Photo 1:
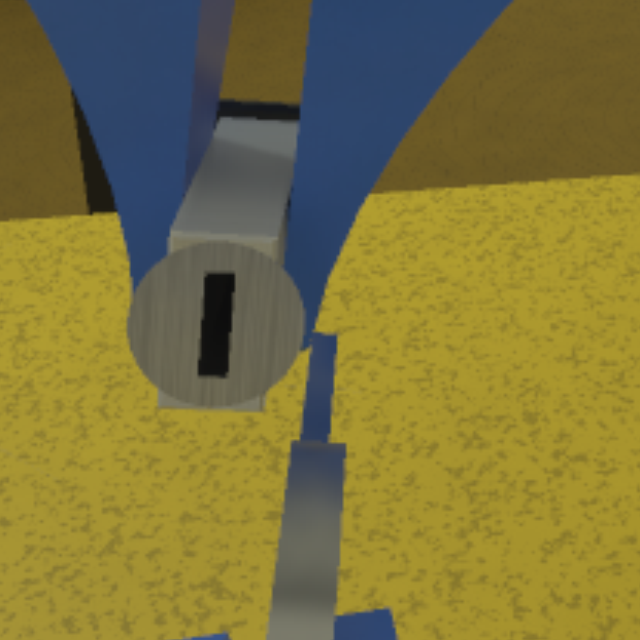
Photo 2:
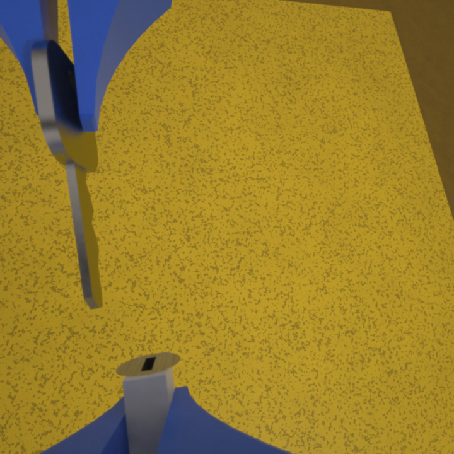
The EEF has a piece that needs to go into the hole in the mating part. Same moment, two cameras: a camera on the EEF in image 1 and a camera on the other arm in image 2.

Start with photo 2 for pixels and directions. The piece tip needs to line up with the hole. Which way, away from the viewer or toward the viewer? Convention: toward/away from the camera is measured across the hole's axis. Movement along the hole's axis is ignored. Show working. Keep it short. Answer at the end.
Photo 2: tip at (96, 307), hole at (148, 363)
Photo 1: tip at (319, 372), hole at (216, 324)
Let g be the gap along the axis, d the offset away from photo 2's camera, and s the offset to the right in photo 2
s ≈ -9.9 mm
In photo 2 it looks 13.7 mm out along the axis: 0.96 g + 0.29 d + 0.02 s = 13.7
In photo 1 it looks 1.4 mm out along the axis: 0.42 g + 0.82 d + 0.39 s = 1.4
Solving: g = 14.8 mm, d = -1.2 mm
So: away

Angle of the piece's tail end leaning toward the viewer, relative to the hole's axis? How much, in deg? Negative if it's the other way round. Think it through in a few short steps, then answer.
If it were straight, the piece would be seen about 83° from end-on
It's seen about 82° from end-on
Its tail end leans 83 - 82 = 1° toward the viewer, so its tip points away from the viewer
So: +1

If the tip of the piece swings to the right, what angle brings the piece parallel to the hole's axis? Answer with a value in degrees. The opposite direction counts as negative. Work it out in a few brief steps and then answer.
Tip at (96, 307)
50 mm back along its center line: (66, 86)
If it were straight, that would be at (75, 89)
The difference has a component of 8.7 px to the left
At about 4.81 px/mm, that's 8.7 / 4.81 = 1.8 mm
Its tail end leans asin(1.8 / 50) = 2° that way, so its tip points to the right
So: -2

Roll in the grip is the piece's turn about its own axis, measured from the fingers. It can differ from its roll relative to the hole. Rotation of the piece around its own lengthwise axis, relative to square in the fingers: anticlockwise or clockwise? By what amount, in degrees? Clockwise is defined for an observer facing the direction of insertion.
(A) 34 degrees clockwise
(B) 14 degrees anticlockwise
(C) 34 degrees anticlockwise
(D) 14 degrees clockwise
D
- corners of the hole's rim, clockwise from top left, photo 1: (205, 271), (235, 272), (227, 377), (197, 376)
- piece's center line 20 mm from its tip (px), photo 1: (306, 504)
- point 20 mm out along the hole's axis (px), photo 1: (178, 442)
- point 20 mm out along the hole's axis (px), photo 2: (139, 277)
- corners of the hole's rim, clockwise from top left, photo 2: (146, 358), (156, 356), (152, 370), (140, 371)
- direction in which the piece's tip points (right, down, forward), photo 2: [0.15, 0.99, -0.02]
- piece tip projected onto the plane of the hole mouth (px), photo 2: (103, 375)
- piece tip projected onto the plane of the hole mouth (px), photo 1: (332, 293)
